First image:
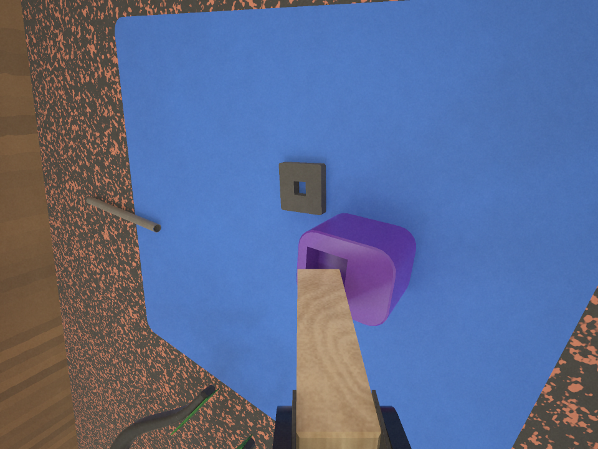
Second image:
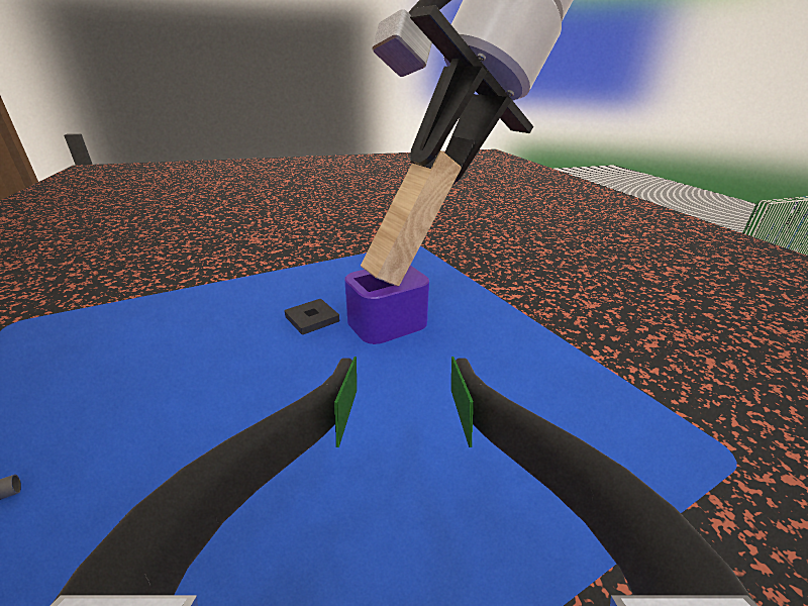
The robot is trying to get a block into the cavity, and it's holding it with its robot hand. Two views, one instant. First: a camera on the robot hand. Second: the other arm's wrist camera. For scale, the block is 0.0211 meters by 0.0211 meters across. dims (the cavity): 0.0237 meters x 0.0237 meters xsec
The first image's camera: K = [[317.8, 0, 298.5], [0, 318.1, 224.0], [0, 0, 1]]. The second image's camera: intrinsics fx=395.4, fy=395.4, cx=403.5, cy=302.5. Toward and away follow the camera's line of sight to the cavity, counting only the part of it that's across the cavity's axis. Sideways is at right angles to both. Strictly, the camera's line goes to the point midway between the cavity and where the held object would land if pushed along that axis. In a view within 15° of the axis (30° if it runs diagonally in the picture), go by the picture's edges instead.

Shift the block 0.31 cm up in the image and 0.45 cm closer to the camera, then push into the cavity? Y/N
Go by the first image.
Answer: No. Swing the block's tail end 24.7 deg up in the image and 23.2 deg farther from the camera, pivoting on its tip. Roll it 3.6 deg clockwise, as seen from its tail end. Then make that move, and push it straight in.
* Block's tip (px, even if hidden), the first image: (317, 286)
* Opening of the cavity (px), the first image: (324, 273)
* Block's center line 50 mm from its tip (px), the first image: (325, 356)
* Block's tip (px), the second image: (379, 276)
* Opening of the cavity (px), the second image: (375, 281)
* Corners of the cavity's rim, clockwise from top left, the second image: (353, 278), (382, 271), (399, 283), (368, 292)
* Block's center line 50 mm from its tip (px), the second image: (413, 209)
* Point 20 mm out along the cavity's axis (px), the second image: (375, 254)
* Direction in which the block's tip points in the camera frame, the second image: [-0.47, 0.87, 0.15]
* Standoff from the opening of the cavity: 0.58 cm
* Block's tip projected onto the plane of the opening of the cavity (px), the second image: (379, 284)
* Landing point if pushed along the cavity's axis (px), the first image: (323, 281)
